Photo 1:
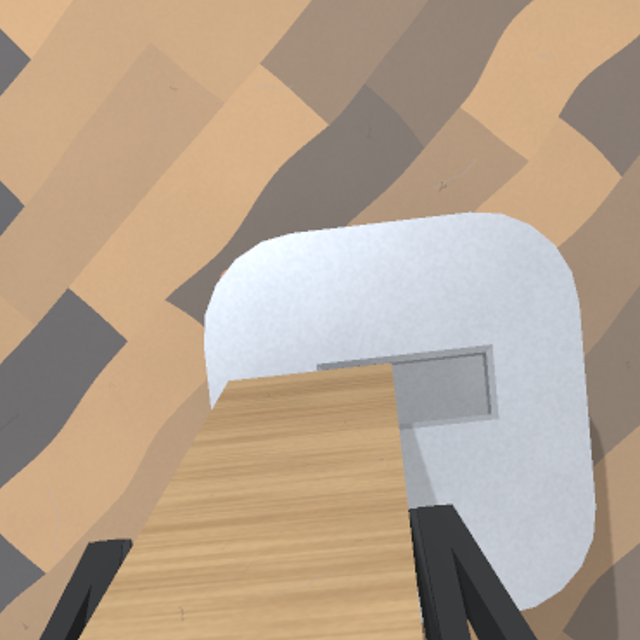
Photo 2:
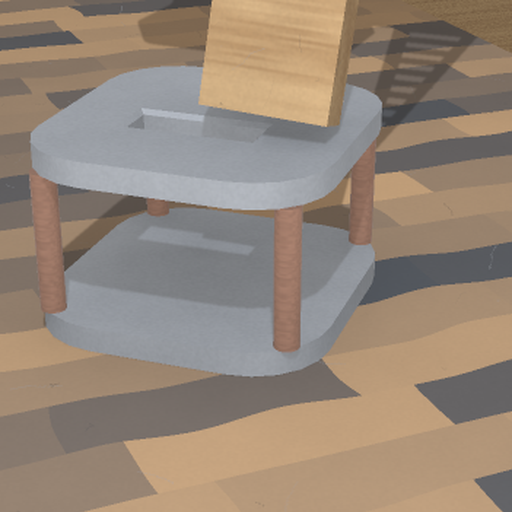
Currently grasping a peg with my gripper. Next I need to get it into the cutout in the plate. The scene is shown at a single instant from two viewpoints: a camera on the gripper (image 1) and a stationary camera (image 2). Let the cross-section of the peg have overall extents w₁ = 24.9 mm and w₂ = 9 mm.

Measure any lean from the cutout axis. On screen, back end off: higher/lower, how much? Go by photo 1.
Lower, 16.4°

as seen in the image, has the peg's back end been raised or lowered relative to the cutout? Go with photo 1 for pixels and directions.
it's been lowered.

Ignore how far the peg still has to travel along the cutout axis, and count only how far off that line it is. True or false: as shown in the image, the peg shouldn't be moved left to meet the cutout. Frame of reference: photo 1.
True

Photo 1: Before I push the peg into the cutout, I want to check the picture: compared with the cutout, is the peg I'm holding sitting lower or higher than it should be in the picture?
lower

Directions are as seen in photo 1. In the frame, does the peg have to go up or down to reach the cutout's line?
It has to go up in the frame.
